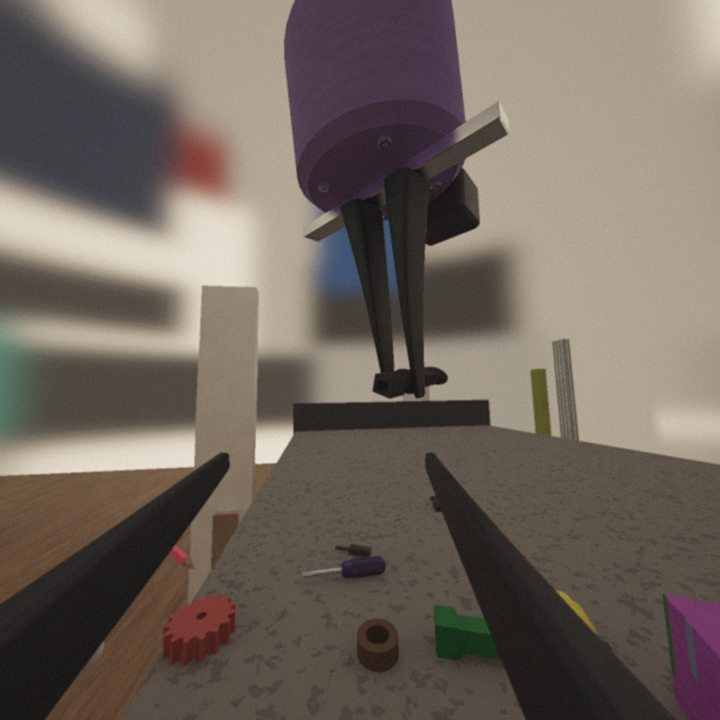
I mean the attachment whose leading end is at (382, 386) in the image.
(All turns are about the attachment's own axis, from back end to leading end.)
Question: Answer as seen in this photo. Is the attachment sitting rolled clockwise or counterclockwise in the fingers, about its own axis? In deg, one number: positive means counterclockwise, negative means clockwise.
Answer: -20
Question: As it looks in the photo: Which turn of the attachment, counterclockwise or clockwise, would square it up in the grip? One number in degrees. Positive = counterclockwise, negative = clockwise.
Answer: 20
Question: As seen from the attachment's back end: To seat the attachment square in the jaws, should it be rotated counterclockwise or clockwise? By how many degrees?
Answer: clockwise, 20°
